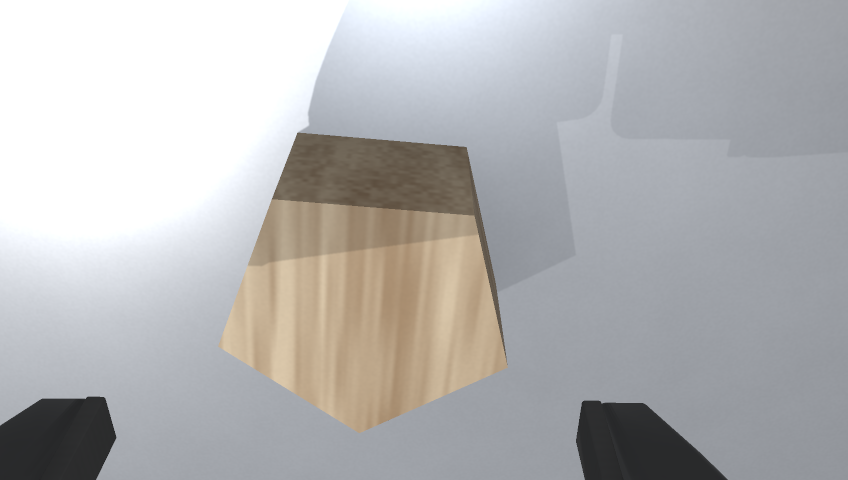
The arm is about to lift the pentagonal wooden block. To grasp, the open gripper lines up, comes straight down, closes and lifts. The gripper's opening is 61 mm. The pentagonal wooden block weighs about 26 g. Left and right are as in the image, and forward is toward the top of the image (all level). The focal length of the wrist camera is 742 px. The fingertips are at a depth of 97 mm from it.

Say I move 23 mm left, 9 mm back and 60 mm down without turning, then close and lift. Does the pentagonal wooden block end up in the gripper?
No
